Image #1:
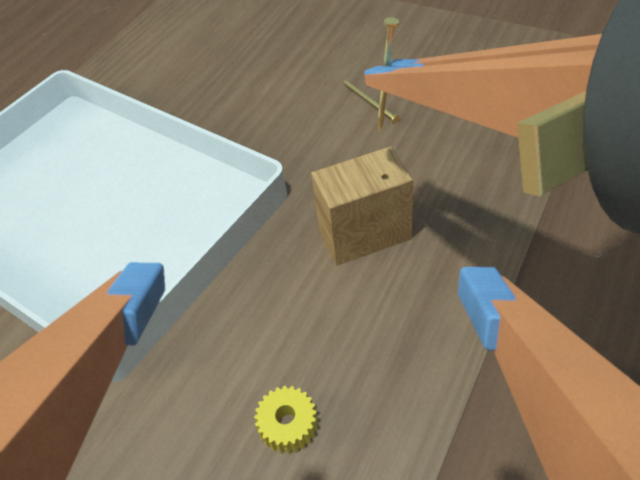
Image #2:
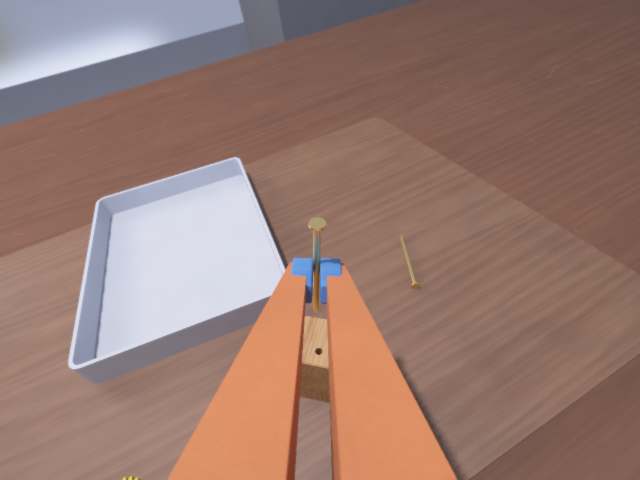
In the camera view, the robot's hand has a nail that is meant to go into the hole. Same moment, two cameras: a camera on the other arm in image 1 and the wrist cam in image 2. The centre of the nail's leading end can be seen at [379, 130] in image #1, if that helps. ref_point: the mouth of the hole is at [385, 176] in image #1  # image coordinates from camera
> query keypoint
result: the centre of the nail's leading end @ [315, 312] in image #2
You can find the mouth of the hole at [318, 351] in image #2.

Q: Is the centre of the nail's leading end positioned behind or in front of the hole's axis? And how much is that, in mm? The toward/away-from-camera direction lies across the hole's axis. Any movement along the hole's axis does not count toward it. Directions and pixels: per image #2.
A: behind, 5 mm
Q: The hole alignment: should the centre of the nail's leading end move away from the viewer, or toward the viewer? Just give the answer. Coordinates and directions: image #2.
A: toward
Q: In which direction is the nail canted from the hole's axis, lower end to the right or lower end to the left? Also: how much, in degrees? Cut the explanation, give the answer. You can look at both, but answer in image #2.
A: left, 8°
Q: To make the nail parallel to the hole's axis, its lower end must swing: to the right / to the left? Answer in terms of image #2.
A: right
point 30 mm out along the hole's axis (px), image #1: [384, 130]
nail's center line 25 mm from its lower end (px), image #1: [384, 83]
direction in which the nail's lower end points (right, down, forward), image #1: [-0.02, 0.70, 0.72]
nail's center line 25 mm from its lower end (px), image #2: [316, 277]
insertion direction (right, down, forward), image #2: [0.13, 0.70, 0.70]
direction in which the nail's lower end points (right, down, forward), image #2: [-0.02, 0.71, 0.70]
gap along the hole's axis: 25 mm
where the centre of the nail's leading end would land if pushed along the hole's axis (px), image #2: [322, 339]
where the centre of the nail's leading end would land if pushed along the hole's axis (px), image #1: [380, 168]
